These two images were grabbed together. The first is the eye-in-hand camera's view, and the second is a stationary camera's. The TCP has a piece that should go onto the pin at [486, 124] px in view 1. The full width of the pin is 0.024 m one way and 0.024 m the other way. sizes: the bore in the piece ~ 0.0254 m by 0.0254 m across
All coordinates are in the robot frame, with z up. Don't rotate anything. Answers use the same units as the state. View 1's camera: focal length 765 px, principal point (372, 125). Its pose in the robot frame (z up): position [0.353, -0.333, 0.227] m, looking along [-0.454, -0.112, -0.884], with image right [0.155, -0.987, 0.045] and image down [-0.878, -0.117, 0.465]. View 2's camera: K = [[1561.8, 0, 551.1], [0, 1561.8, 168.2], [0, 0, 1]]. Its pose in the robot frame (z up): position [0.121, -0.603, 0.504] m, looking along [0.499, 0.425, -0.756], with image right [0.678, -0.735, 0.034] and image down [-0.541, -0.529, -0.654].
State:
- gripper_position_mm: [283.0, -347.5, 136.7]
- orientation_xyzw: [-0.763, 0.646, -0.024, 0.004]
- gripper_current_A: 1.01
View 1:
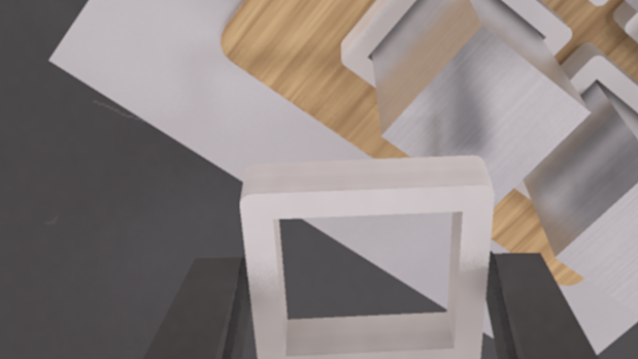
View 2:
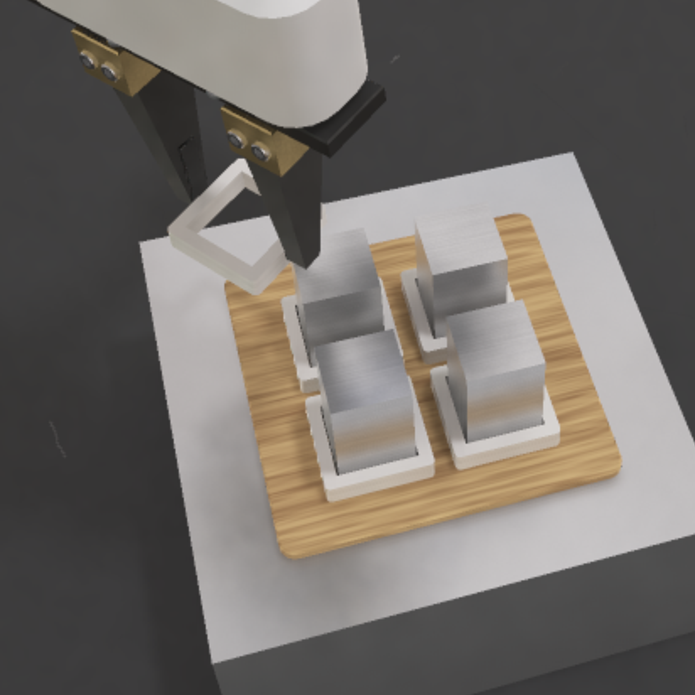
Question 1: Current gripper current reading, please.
1.01 A
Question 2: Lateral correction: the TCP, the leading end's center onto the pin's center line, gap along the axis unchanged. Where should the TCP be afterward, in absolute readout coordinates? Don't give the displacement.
[299.5, -365.0, 136.7]
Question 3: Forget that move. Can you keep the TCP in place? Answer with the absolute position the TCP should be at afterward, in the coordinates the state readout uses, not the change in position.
[283.0, -347.5, 136.7]
